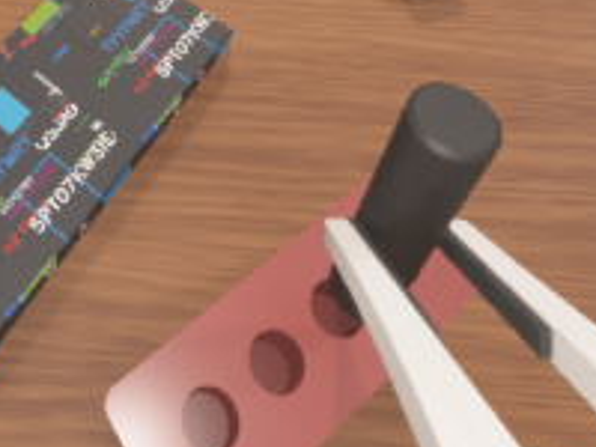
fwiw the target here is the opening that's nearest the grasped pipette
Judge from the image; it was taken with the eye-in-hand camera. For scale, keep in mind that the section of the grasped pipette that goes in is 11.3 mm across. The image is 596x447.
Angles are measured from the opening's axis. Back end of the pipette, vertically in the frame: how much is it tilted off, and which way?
11.8°, up
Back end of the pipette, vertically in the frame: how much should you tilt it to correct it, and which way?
11.8°, down
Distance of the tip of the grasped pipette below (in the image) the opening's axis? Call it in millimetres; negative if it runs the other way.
3.8
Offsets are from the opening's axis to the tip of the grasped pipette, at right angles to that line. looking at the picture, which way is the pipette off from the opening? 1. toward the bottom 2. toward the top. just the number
1
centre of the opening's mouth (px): [337, 307]
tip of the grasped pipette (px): [341, 325]
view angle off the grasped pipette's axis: 24.5°
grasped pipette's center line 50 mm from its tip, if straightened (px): [409, 283]
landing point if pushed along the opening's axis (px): [340, 326]
